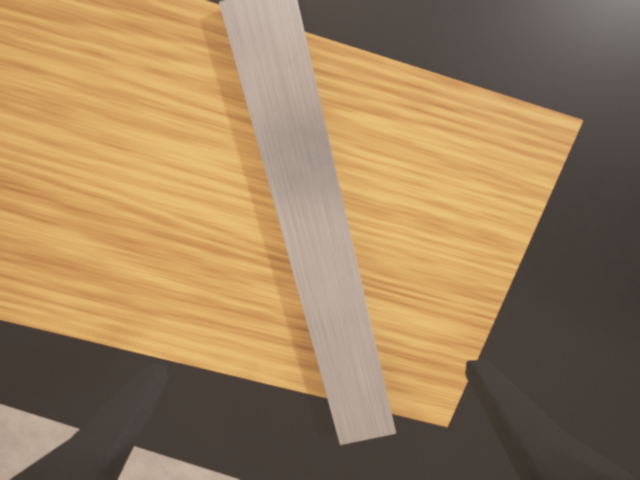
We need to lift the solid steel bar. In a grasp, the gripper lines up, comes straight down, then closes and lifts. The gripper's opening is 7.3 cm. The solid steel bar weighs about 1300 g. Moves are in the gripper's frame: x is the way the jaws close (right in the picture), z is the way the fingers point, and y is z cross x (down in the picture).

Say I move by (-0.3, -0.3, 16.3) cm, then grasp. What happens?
It swings in the fingers, since they grip too far from its center of mass.
